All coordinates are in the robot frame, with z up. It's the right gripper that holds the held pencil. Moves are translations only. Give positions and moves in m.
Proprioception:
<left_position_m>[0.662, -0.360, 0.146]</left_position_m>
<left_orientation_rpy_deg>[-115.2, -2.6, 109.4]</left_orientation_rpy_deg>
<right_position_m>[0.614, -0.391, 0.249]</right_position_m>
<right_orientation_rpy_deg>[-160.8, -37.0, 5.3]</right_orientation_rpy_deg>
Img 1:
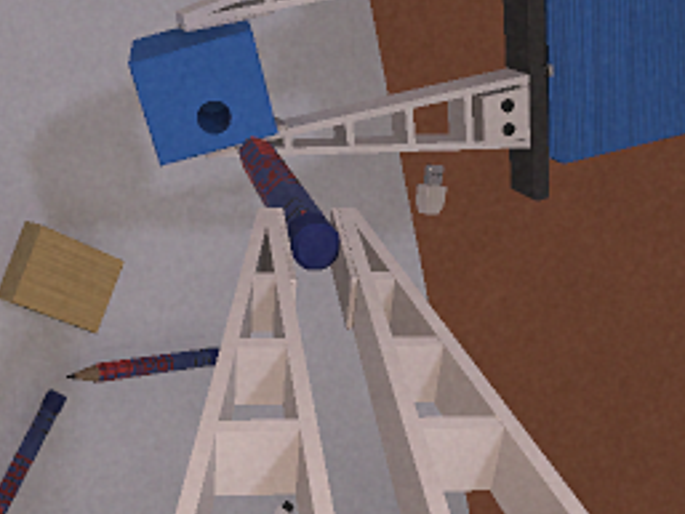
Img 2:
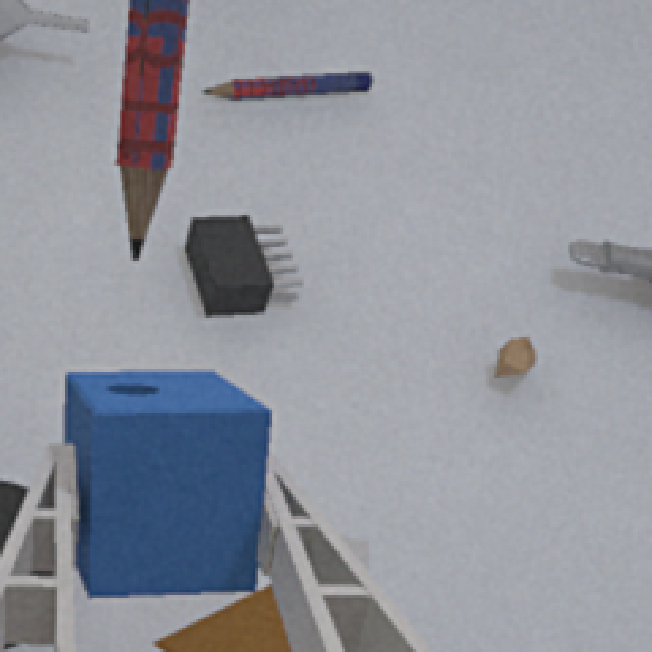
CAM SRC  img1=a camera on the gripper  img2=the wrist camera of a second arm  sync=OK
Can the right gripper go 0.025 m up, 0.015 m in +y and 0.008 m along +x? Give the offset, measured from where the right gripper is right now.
[0.008, 0.015, 0.025]
